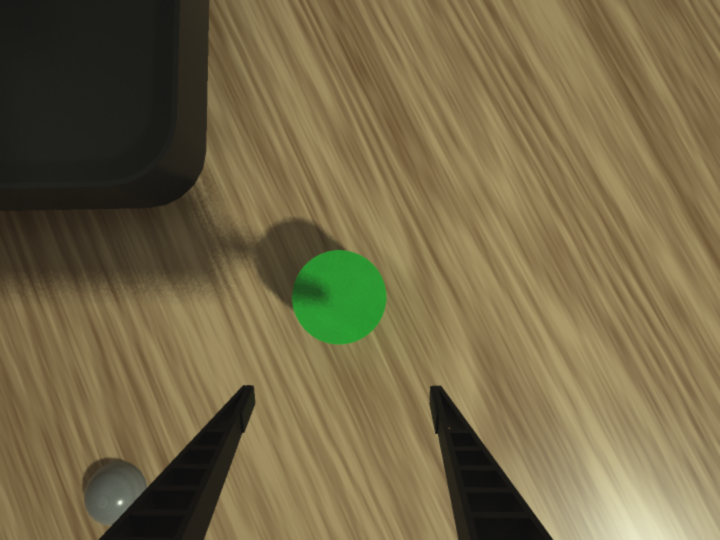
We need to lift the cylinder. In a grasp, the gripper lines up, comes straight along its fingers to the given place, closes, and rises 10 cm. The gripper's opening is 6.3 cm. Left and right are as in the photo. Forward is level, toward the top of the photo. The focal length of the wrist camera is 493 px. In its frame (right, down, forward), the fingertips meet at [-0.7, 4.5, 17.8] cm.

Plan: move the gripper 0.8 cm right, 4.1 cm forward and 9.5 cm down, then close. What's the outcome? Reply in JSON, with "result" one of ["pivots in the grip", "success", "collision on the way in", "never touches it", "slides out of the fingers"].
{"result": "collision on the way in"}

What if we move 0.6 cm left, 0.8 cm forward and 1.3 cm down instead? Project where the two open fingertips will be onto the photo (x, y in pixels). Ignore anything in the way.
[247, 369] and [409, 369]

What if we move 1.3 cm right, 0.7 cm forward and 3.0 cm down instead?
[303, 368] and [452, 368]

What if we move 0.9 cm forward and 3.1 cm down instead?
[272, 363] and [420, 364]
